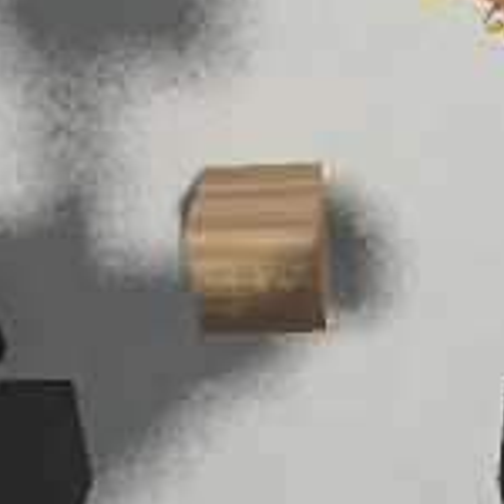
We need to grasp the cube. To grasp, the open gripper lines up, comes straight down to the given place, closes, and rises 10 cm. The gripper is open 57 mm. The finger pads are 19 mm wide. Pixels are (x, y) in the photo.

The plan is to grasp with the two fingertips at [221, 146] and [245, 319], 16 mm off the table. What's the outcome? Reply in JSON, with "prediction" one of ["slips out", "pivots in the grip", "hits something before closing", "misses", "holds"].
{"prediction": "holds"}
